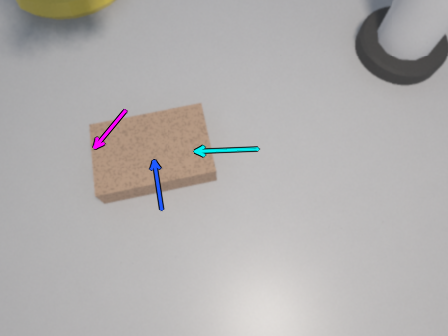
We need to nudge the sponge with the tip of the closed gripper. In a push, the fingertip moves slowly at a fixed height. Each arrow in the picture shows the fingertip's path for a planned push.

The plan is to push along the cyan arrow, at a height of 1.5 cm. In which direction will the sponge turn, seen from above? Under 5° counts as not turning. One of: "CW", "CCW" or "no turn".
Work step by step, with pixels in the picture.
The push goes from [257, 148] to [195, 151].
In the picture, it goes mostly left.
The center of mass is at [153, 152].
The push's line passes through the center of mass.
Pushing left, through the center of mass, slides it with almost no turn.
Answer: no turn
